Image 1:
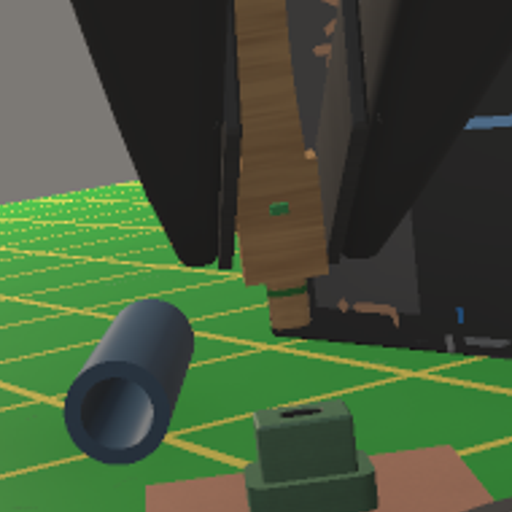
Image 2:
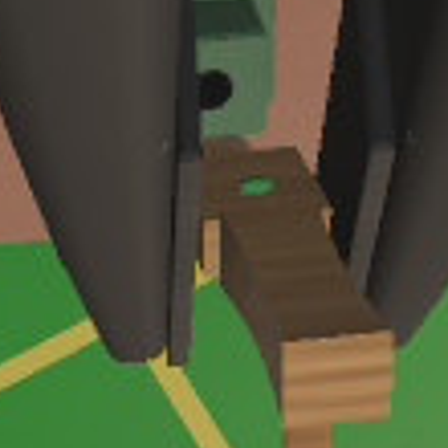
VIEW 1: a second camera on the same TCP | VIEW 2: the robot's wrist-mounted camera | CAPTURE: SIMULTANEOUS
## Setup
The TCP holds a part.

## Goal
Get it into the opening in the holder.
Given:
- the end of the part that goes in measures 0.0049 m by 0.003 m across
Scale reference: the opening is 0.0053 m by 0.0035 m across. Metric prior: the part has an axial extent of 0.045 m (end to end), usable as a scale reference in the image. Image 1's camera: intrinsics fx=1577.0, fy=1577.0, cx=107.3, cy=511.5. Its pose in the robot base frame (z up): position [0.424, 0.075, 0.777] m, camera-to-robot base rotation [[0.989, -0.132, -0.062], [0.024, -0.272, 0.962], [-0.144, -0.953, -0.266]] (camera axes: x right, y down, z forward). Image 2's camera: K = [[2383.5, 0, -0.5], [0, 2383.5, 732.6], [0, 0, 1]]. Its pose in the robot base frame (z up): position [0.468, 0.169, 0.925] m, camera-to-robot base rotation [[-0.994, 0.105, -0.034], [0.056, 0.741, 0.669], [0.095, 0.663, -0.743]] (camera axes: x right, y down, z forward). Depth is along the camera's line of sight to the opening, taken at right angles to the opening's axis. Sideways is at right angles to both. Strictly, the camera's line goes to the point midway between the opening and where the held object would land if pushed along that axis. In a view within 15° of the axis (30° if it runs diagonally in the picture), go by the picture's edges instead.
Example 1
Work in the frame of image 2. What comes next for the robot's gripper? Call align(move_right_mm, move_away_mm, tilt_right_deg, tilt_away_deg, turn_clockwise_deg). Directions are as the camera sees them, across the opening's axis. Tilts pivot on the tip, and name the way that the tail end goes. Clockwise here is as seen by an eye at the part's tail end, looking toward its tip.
align(0.0, 0.0, -3, 8, 0)
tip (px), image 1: [291, 324]
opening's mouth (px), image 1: [301, 412]
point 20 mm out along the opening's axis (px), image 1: [282, 252]
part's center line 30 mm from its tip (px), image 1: [262, 77]
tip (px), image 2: [222, 152]
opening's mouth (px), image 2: [201, 90]
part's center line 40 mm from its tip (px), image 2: [321, 348]
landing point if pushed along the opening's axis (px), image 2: [201, 91]
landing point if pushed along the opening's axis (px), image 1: [301, 412]
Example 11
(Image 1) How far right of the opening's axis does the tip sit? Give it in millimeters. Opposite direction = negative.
0.0
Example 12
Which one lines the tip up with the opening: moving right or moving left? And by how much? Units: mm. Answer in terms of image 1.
0.0 mm
